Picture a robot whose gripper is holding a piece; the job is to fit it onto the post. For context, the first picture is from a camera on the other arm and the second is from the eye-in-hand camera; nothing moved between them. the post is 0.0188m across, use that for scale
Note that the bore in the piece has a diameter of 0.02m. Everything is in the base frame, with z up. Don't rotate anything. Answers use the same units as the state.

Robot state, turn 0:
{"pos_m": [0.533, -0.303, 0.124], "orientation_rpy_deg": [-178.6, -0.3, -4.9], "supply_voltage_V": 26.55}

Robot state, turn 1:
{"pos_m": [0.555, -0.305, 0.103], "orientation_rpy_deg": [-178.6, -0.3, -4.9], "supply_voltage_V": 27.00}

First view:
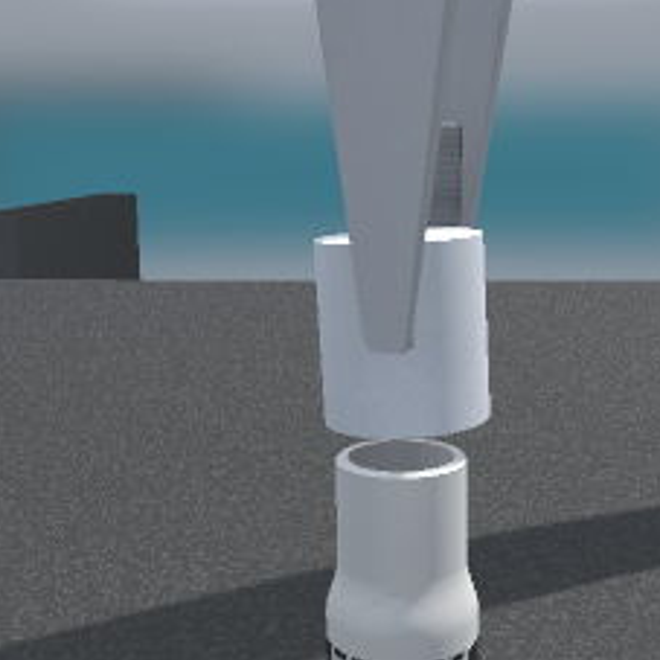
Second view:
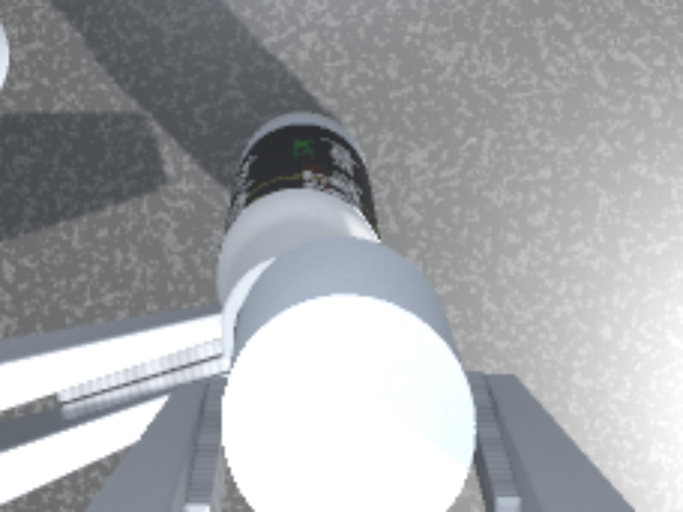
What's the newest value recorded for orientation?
[-178.6, -0.3, -4.9]
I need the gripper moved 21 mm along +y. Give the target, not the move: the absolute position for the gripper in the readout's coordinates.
[0.555, -0.284, 0.103]
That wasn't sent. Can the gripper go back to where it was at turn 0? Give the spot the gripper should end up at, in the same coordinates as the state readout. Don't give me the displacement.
[0.533, -0.303, 0.124]
